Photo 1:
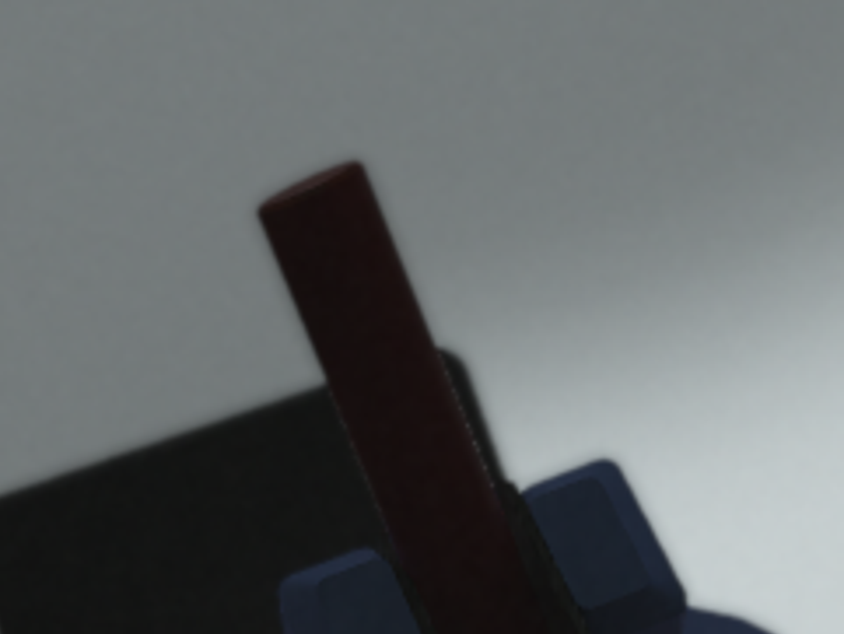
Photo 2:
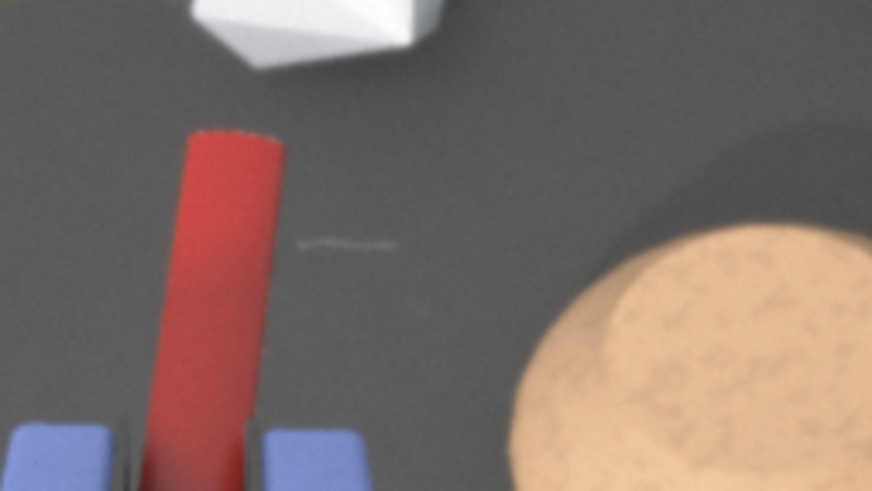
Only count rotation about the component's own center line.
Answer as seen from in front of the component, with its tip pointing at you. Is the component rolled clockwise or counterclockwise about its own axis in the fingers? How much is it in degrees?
counterclockwise, 1°
